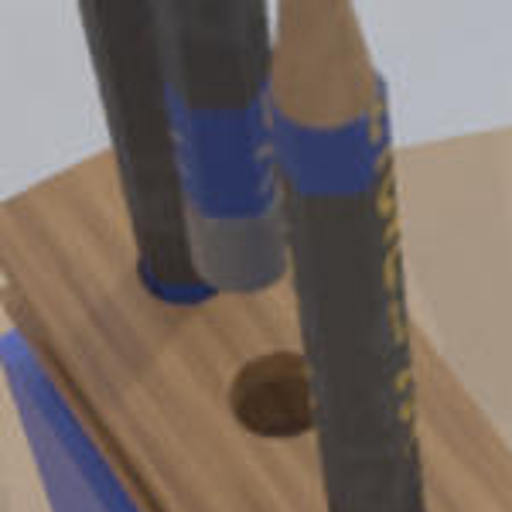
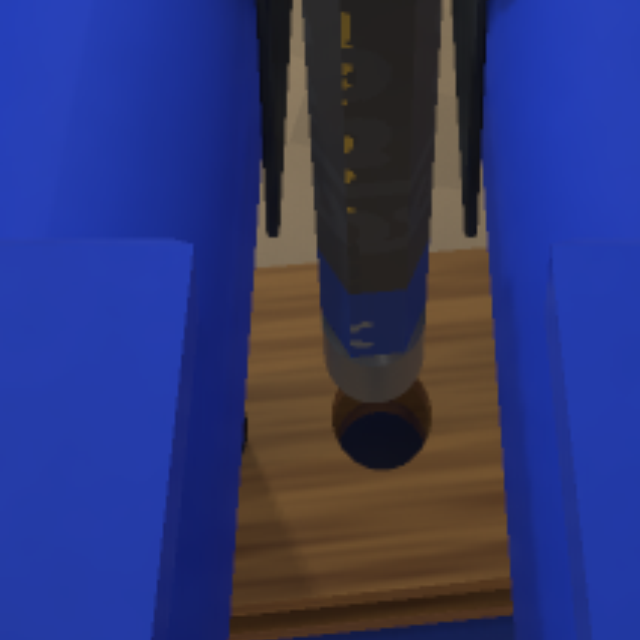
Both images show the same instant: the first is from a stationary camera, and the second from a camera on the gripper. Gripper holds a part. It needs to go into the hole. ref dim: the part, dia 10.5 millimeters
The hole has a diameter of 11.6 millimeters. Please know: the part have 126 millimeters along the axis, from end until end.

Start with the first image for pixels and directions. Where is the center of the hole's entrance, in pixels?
(280, 395)

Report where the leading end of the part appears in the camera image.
(244, 258)

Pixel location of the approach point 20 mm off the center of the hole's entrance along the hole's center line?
(262, 290)

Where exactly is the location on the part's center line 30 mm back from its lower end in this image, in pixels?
(217, 61)

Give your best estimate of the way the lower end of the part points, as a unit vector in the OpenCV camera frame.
[-0.02, 0.42, 0.91]

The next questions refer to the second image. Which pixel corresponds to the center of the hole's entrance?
(381, 414)

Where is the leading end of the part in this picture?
(373, 352)

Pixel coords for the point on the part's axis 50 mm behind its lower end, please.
(373, 137)

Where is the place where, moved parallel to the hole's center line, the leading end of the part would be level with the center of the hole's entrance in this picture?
(373, 424)

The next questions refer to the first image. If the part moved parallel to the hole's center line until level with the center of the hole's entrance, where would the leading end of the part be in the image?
(268, 392)

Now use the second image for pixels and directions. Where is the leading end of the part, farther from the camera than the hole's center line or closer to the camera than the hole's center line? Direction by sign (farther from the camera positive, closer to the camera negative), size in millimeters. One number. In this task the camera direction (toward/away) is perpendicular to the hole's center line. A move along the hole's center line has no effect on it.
-1.1

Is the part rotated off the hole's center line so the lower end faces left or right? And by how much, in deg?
0 degrees

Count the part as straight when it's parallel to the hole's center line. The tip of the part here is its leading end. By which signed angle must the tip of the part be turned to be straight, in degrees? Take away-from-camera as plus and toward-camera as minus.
+2°
